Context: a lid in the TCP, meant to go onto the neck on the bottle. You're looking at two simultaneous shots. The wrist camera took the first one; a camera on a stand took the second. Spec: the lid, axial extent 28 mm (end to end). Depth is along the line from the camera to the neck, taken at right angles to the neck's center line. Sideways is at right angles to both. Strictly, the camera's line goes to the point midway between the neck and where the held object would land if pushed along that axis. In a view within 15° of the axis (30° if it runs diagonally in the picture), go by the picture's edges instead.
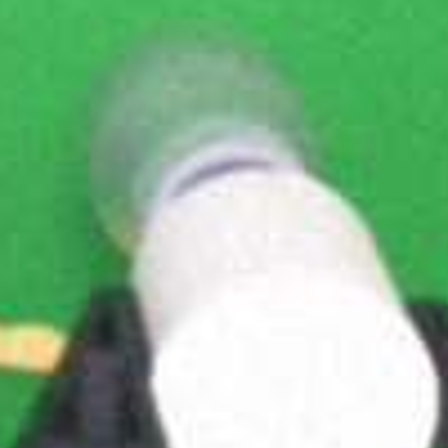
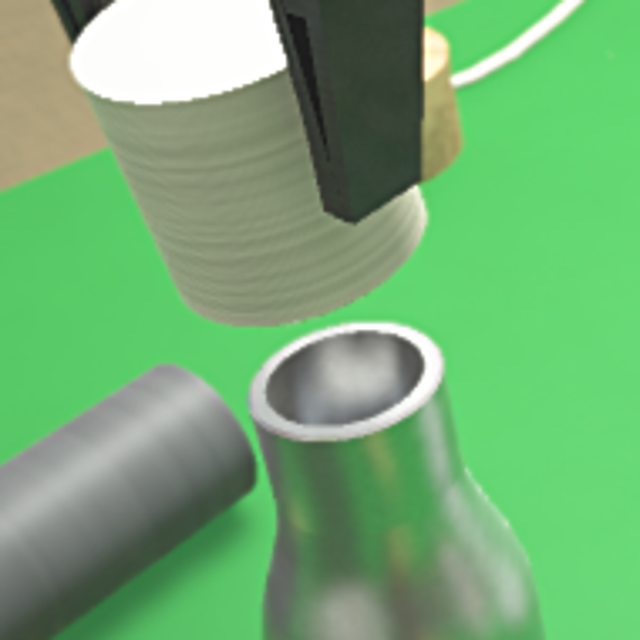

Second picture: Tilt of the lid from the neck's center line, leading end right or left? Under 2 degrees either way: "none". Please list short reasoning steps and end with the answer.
Leading end at x=302, y=245
20 mm back along its center line: x=241, y=93
If it were straight, that would be at x=263, y=81
The difference has a component of 24.0 px left
At about 10.39 px/mm, that's 24.0 / 10.39 = 2.3 mm
Its rear end leans asin(2.3 / 20) = 7° that way, so its leading end points right
Answer: right
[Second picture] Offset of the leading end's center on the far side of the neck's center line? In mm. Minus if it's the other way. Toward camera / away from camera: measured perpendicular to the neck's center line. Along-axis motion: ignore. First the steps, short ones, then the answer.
The second picture: leading end at x=302, y=245, neck at x=346, y=376
The first picture: leading end at x=253, y=286, neck at x=236, y=231
Let g be the gap along the axis, d the offset away from the second picture's camera, and s the offset to the right in the second picture
s ≈ -1.2 mm
In the second picture it looks 14.9 mm out along the axis: 0.81 g + 0.58 d = 14.9
In the first picture it looks 6.2 mm out along the axis: 0.29 g - 0.88 d - 0.37 s = 6.2
Solving: g = 18.7 mm, d = -0.4 mm
Answer: -0.4
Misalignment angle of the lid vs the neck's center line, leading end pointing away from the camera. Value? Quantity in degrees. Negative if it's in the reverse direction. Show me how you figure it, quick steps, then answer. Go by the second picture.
Leading end at x=302, y=245
20 mm back along its center line: x=241, y=93
If it were straight, that would be at x=263, y=81
The difference has a component of 5.4 px towards the camera
At about 4.38 px/mm, that's 5.4 / 4.38 = 1.2 mm
Its rear end leans asin(1.2 / 20) = 3° that way, so its leading end points away from the camera
Answer: 3
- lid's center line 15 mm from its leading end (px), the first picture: x=270, y=349
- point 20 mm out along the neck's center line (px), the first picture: x=260, y=280
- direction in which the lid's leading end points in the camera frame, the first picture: [0.01, -0.45, 0.89]
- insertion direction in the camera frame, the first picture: [-0.02, -0.33, 0.94]
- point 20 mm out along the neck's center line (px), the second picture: x=311, y=229
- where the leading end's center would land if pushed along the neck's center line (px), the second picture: x=335, y=381
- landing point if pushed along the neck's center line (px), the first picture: x=231, y=240
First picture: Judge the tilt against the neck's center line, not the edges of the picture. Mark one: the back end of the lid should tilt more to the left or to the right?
right
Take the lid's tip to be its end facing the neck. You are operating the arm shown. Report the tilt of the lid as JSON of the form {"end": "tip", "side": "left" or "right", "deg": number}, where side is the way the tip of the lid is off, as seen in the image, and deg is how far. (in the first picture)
{"end": "tip", "side": "right", "deg": 5}
